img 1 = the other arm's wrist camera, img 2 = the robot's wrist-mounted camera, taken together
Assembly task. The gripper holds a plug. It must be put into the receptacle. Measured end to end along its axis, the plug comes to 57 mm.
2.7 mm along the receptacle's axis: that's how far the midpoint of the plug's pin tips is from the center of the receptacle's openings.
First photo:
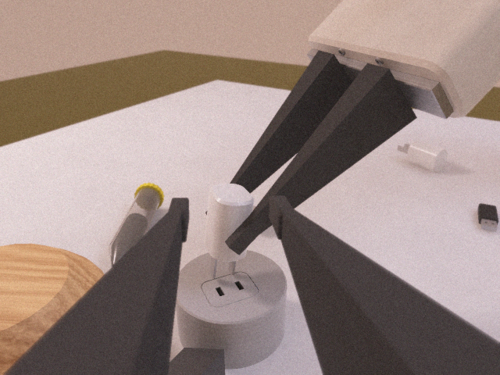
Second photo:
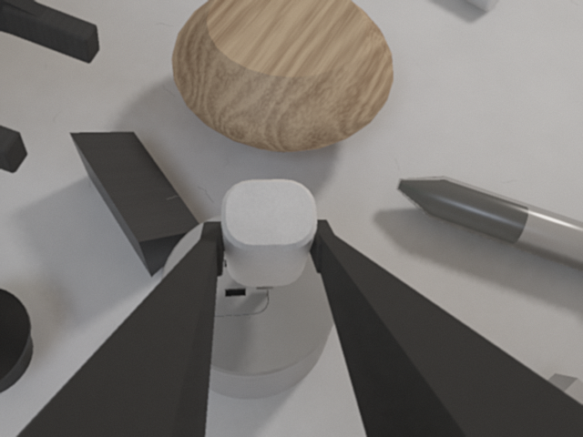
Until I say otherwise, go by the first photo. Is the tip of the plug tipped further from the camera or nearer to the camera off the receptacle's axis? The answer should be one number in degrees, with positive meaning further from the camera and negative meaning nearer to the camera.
-3
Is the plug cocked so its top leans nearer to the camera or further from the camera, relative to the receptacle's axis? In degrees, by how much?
Further, 3 degrees
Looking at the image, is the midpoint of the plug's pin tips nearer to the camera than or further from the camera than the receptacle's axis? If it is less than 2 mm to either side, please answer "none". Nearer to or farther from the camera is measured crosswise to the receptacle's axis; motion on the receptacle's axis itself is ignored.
Further
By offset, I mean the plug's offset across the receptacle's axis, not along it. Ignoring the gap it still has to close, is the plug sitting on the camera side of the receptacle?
No
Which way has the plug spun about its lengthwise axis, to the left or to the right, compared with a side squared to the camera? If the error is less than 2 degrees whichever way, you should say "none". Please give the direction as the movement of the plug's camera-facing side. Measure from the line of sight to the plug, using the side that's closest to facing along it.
Right
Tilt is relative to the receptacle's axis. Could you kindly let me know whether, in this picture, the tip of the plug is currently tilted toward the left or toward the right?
The tip is tilted toward the left.
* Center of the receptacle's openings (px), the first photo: (229, 288)
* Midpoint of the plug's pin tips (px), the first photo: (221, 274)
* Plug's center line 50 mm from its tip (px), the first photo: (230, 203)
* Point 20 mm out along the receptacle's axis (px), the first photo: (228, 261)
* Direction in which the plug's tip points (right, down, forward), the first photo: [-0.13, 0.91, 0.40]
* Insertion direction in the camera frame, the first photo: [0.01, 0.89, 0.45]
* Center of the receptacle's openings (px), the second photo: (234, 277)
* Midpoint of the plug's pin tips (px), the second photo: (264, 271)
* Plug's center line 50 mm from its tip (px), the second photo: (268, 221)
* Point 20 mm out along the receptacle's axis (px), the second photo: (233, 253)
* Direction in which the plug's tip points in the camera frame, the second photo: [-0.08, 0.42, 0.91]
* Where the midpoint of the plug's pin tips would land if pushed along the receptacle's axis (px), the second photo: (263, 274)
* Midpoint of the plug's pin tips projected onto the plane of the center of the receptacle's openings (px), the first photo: (222, 277)
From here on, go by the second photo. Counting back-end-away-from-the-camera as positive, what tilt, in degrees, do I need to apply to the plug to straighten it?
8 degrees
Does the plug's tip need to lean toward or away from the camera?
It needs to lean toward the camera.
